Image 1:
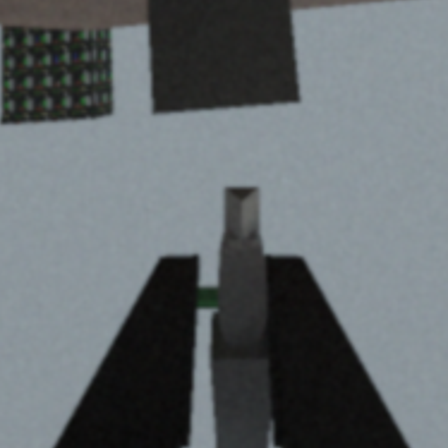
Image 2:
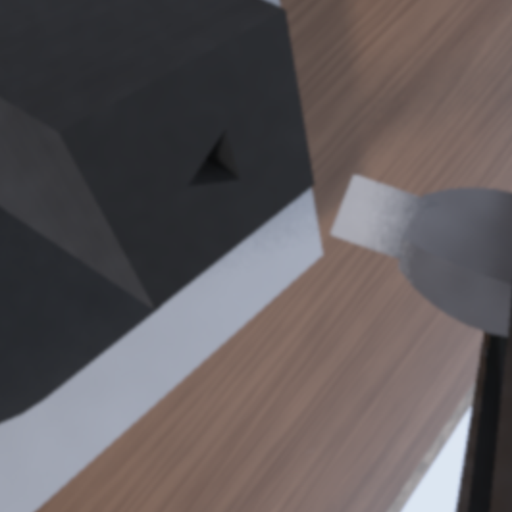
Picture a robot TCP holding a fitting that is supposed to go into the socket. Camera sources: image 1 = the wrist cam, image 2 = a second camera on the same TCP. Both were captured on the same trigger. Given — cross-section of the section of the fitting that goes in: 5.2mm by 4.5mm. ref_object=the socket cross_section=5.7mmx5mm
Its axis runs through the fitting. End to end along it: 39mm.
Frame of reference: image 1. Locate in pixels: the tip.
(242, 191)

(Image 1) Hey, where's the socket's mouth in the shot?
(227, 103)

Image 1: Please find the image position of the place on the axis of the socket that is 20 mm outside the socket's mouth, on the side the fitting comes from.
(239, 254)

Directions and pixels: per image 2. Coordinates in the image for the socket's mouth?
(218, 165)

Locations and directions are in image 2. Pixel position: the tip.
(345, 208)

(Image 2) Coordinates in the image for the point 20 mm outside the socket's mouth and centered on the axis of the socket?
(409, 274)

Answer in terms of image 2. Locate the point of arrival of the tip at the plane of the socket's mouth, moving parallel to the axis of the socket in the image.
(231, 145)

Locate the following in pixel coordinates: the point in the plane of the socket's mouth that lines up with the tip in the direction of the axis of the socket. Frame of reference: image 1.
(235, 102)

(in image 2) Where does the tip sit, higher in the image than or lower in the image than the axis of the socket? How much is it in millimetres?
higher, 2.0 mm

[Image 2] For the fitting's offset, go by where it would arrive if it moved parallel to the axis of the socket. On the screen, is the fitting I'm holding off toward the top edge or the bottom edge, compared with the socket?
top

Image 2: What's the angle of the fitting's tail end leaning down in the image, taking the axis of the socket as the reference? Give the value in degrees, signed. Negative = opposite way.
-10.2

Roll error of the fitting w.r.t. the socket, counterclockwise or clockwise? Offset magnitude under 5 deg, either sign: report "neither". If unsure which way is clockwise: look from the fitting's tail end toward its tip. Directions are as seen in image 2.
neither

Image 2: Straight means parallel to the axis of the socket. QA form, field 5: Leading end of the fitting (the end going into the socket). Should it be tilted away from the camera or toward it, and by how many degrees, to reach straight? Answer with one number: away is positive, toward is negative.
12.6°

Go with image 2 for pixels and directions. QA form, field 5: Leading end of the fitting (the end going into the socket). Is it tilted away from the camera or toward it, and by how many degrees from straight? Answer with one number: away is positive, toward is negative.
-12.6°

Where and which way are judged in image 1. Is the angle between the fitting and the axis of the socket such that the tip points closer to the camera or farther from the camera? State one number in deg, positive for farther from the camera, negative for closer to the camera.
-15.6
